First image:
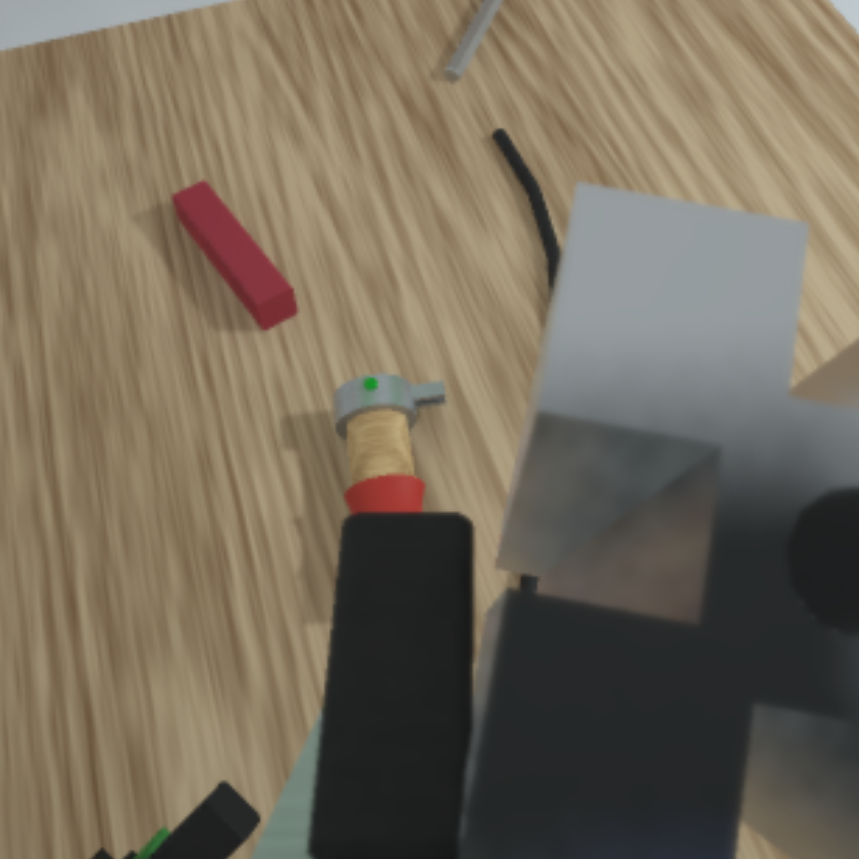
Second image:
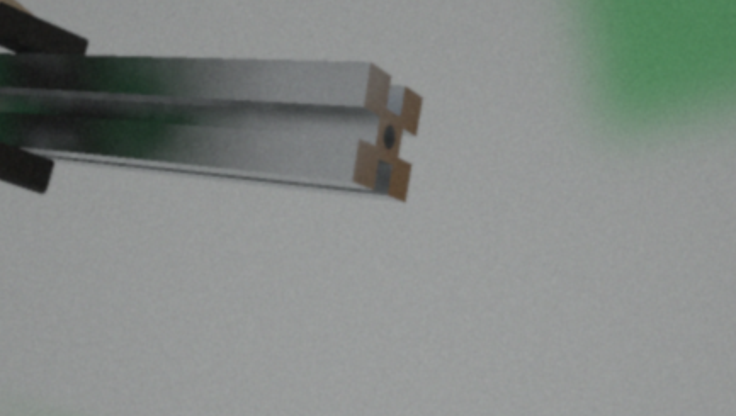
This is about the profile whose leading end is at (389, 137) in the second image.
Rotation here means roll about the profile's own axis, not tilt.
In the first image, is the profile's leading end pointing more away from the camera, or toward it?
away

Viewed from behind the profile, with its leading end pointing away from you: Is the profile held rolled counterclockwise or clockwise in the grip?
clockwise

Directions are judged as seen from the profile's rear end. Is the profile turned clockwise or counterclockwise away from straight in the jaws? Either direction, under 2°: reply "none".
clockwise
